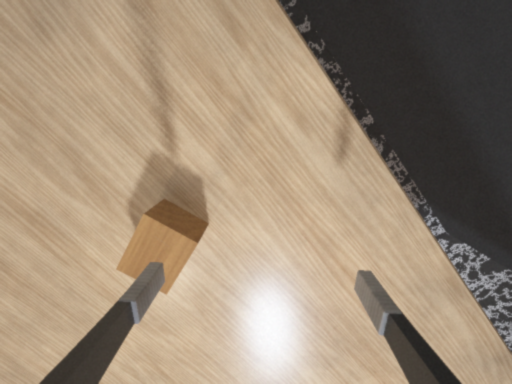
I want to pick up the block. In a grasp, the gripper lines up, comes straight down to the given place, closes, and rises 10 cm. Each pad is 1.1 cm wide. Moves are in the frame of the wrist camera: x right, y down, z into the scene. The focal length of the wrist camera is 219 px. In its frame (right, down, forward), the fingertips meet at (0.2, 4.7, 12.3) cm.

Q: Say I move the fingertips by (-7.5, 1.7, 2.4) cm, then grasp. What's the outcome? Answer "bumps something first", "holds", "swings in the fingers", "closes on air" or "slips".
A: closes on air

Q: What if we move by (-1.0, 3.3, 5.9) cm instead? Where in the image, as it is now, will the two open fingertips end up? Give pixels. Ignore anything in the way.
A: (182, 286) and (311, 291)

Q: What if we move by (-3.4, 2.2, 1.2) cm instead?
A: (117, 301) and (290, 308)

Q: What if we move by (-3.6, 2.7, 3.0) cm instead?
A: (131, 295) and (283, 301)

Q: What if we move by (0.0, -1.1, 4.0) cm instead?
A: (186, 238) and (330, 243)

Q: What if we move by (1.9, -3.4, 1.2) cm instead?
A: (203, 210) and (377, 216)

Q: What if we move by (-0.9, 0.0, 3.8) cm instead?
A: (173, 253) and (318, 258)
